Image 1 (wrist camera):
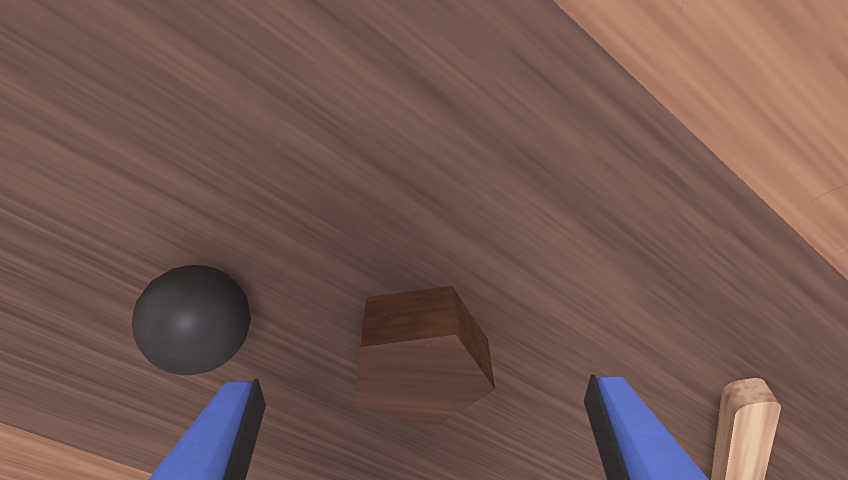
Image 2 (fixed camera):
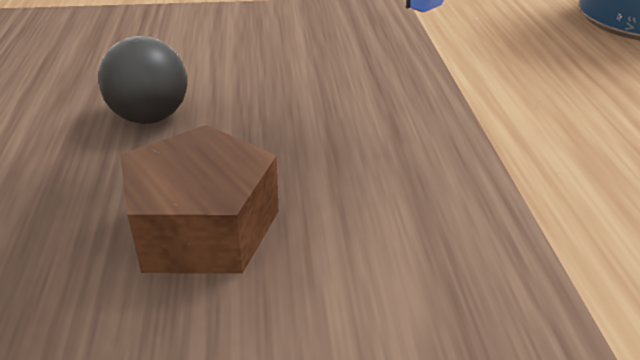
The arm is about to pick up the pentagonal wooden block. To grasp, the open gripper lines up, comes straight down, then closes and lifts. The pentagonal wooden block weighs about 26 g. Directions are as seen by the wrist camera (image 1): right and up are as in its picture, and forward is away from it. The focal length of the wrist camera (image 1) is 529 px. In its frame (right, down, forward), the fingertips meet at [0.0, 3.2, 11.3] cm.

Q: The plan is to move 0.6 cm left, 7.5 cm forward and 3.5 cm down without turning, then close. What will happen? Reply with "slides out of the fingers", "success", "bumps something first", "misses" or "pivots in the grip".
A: misses

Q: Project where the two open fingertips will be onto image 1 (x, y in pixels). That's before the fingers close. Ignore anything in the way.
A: [311, 431] and [506, 428]

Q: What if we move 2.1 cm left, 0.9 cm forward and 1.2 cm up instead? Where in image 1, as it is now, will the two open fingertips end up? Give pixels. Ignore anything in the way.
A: [185, 326] and [485, 322]
